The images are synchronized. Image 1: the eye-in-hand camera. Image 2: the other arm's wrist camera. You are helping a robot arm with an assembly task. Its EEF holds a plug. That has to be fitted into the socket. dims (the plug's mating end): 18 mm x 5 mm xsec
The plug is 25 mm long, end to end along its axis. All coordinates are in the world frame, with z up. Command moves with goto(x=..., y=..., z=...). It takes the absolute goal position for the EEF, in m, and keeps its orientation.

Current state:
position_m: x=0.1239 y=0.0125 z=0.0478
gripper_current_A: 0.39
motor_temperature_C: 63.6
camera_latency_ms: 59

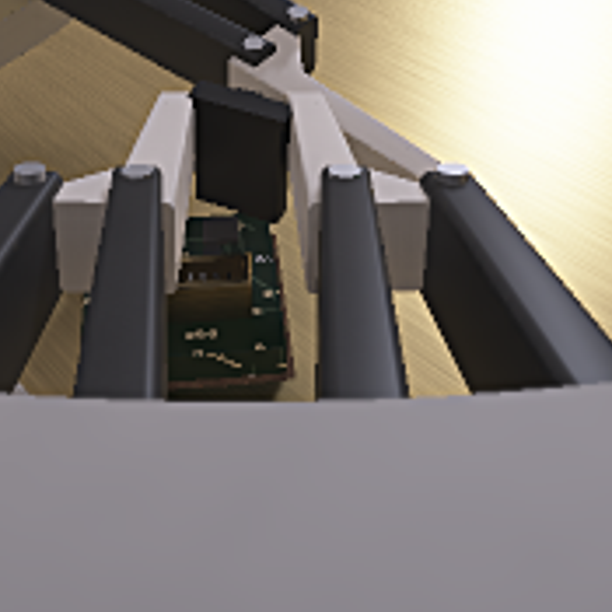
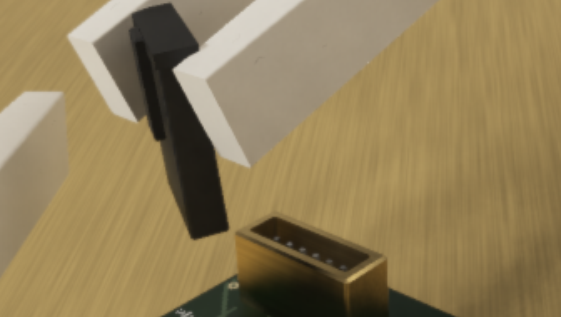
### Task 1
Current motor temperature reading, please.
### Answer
63.6 C
